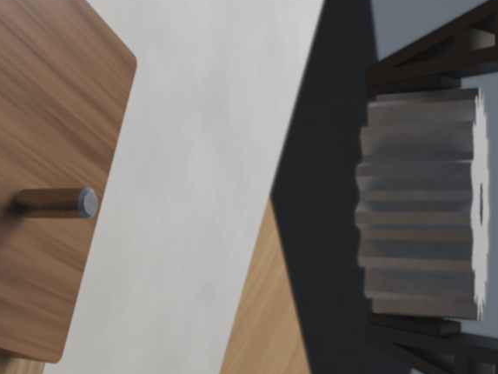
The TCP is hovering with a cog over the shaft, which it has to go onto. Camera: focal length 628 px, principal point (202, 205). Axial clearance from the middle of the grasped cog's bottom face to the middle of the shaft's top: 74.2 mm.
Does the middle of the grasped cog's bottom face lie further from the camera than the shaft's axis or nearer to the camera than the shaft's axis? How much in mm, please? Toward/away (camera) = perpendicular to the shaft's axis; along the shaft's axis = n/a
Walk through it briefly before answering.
Leading end at (382, 204), shaft at (91, 203)
Gap along the axis ≈ 74.2 mm
Pushed straight on, it lands at (94, 205)
Its miss has a component of 3.1 px further from the camera
Scale that way ≈ 2.37 px/mm
Offset = 3.1 / 2.37 = 1.3 mm
So: further, 1.3 mm
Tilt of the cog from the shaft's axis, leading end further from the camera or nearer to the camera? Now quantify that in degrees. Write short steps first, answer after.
Leading end at (382, 204)
10 mm back along its center line: (433, 204)
If it were straight, that would be at (433, 204)
The difference has a component of 0.0 px nearer to the camera
At about 0.71 px/mm, that's 0.0 / 0.71 = 0.0 mm
Its back end leans asin(0.0 / 10) = 0° that way
So: 0°
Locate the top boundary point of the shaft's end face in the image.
(91, 191)
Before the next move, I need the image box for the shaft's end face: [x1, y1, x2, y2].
[84, 191, 98, 214]
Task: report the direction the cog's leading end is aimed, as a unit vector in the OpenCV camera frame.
[-0.88, 0.00, 0.47]
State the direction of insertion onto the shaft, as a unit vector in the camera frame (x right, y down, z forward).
[-0.88, 0.00, 0.47]
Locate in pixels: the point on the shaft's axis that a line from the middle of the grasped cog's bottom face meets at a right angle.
(380, 202)
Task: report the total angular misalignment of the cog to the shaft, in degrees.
0°
